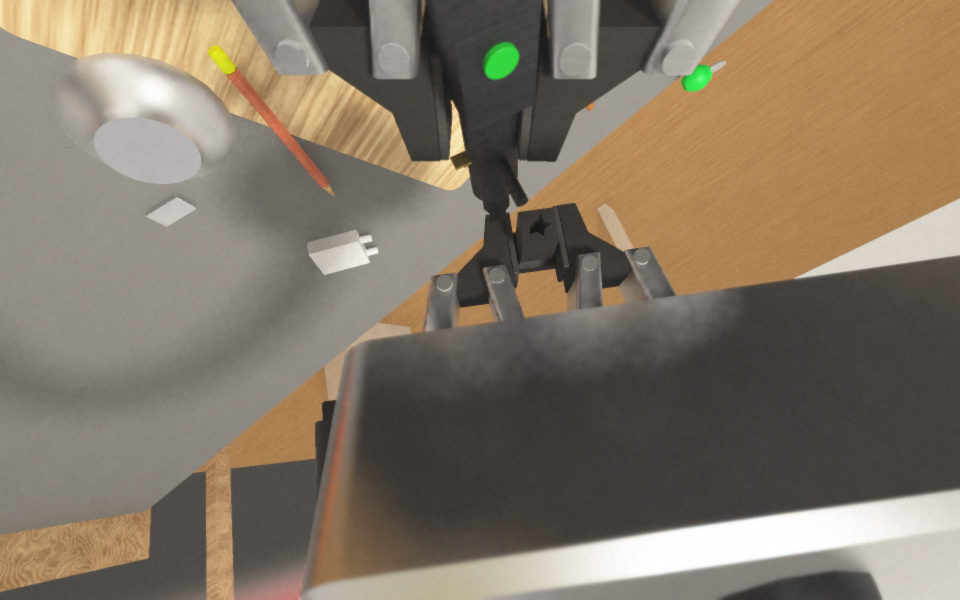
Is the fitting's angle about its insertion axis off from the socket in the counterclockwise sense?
Yes.
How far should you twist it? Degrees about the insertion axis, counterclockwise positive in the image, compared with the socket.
-17
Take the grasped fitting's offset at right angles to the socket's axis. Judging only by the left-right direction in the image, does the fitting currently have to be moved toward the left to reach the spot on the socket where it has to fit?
No
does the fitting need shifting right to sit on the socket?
yes
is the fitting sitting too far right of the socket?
no
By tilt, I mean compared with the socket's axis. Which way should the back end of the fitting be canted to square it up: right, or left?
It should be canted right.
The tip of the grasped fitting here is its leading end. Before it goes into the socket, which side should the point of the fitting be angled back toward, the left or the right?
It should be angled back toward the left.
